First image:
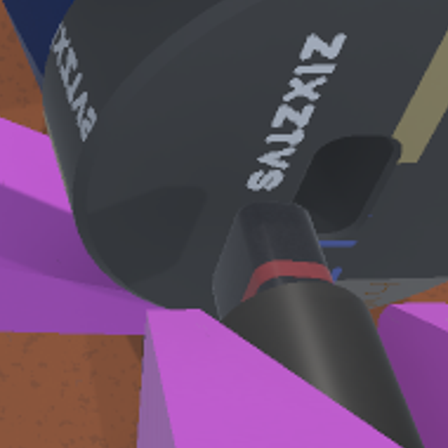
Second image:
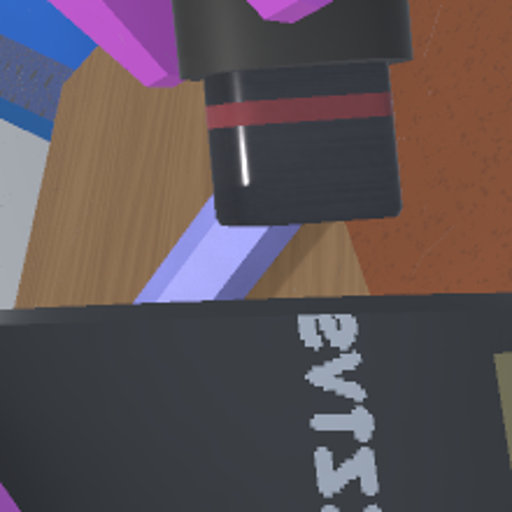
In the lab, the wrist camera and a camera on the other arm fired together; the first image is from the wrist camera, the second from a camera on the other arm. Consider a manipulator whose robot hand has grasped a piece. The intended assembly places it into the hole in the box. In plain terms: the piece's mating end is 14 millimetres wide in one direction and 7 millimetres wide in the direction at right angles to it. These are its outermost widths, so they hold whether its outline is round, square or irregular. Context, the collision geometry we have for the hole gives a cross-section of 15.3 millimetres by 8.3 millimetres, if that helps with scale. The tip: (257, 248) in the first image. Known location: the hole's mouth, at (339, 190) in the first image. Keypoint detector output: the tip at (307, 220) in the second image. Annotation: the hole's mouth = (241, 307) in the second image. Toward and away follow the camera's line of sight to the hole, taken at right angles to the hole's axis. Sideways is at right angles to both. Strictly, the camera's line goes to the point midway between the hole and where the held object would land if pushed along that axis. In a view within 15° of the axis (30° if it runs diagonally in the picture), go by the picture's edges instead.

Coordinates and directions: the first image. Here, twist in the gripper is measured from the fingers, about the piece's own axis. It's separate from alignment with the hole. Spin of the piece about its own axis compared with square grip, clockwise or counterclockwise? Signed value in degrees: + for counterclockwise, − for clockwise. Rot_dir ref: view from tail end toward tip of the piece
0
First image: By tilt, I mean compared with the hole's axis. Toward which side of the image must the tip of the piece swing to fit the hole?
Left
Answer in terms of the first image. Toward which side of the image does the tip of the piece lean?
Right
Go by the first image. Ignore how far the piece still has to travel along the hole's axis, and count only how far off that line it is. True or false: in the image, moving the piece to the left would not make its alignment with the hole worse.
False
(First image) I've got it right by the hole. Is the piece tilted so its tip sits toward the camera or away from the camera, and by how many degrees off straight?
Tip away from the camera, 7°
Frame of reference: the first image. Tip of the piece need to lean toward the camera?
Yes
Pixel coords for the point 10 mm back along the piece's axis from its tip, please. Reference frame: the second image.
(296, 102)
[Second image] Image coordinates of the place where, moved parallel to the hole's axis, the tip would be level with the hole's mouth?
(317, 302)
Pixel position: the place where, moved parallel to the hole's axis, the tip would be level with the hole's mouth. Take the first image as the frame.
(236, 199)
